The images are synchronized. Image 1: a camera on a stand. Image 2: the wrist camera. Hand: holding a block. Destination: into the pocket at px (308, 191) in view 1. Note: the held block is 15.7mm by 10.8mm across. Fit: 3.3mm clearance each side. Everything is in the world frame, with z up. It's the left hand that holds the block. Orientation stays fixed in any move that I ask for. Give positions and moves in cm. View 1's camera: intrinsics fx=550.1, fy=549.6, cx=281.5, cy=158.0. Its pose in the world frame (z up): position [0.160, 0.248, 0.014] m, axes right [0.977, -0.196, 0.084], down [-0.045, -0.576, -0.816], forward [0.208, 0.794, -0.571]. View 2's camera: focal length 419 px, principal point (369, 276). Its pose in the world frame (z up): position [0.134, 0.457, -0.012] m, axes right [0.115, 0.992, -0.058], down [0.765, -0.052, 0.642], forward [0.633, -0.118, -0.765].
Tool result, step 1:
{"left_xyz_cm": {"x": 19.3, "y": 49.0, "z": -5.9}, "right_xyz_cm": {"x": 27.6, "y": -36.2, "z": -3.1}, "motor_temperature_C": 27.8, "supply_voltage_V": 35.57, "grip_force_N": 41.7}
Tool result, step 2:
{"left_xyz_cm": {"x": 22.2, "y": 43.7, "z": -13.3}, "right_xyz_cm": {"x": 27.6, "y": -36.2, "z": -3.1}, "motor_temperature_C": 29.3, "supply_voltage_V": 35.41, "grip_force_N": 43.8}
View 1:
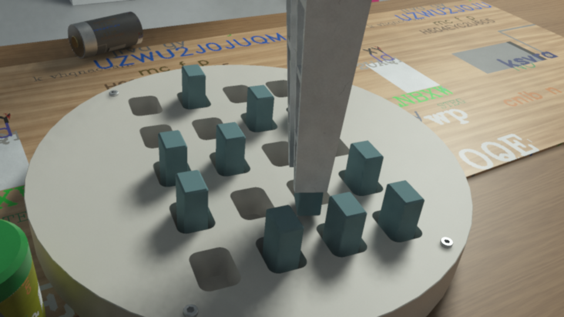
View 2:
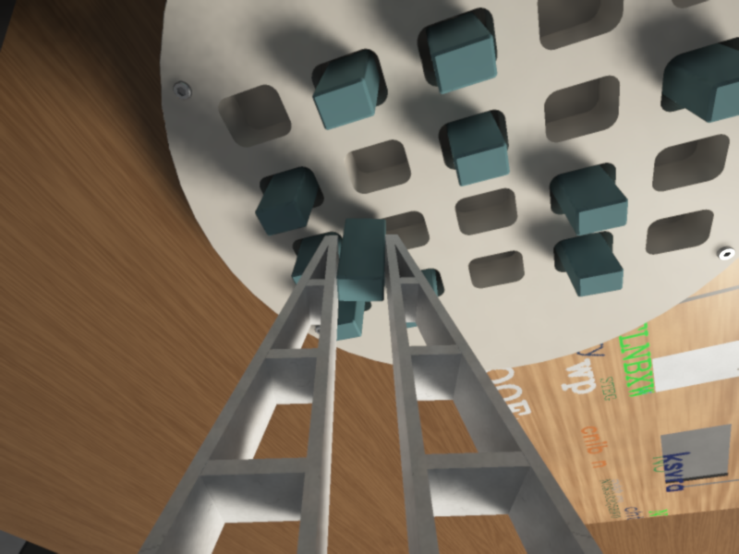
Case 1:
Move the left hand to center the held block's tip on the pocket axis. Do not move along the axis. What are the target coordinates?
{"x": 22.6, "y": 45.0, "z": -13.3}
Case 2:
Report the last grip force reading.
43.8 N
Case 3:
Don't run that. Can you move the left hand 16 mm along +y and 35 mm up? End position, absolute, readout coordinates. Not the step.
{"x": 22.2, "y": 45.3, "z": -9.8}
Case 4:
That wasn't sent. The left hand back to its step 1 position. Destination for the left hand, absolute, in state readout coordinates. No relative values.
{"x": 19.3, "y": 49.0, "z": -5.9}
